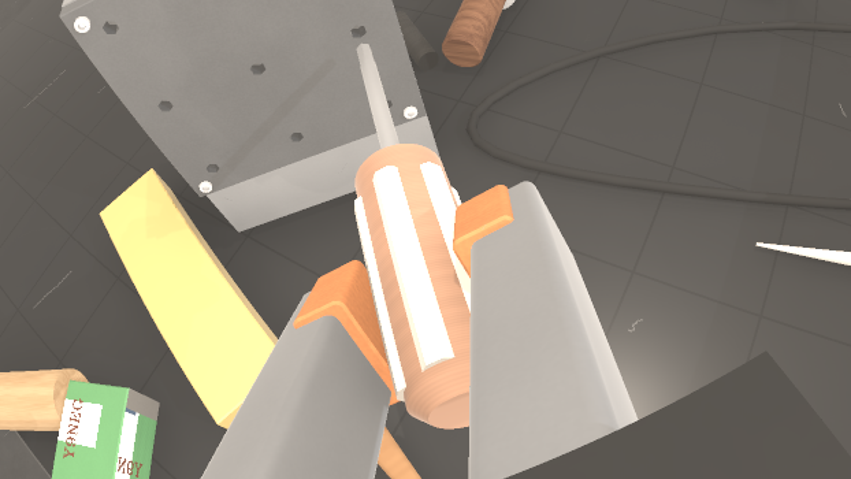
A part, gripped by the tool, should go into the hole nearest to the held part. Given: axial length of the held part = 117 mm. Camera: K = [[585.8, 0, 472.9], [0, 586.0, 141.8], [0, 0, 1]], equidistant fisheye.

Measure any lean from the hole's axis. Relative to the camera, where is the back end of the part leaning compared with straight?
Toward the camera
